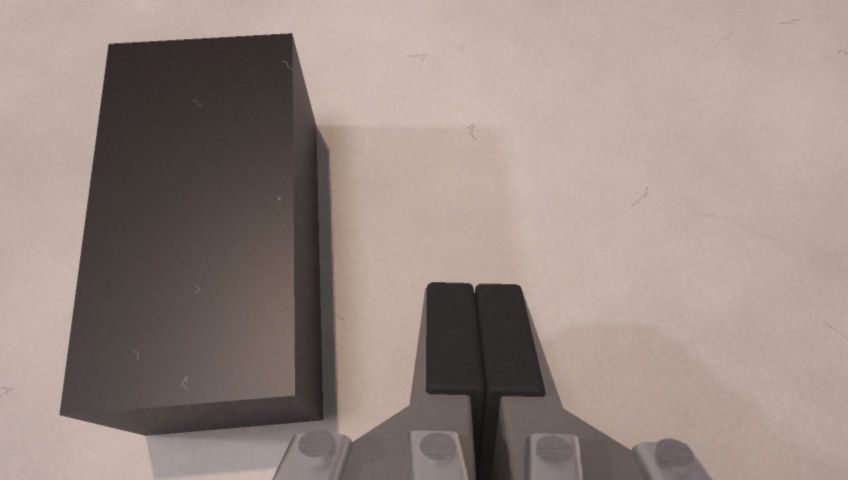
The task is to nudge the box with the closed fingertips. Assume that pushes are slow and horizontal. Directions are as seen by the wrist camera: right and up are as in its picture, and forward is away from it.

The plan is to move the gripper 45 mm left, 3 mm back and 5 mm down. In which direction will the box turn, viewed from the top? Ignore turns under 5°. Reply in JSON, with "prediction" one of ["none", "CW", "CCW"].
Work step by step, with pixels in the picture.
The push goes from [470, 340] to [234, 371].
In the picture, it goes mostly left.
The center of mass is at [218, 236]. Projected to the push's height, it's at [222, 241].
The push's line passes below the center of mass.
Pushing left, below the center of mass, turns it clockwise.
Answer: {"prediction": "CW"}

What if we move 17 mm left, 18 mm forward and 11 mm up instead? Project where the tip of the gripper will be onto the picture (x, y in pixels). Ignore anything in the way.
[385, 279]

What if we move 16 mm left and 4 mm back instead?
[383, 342]
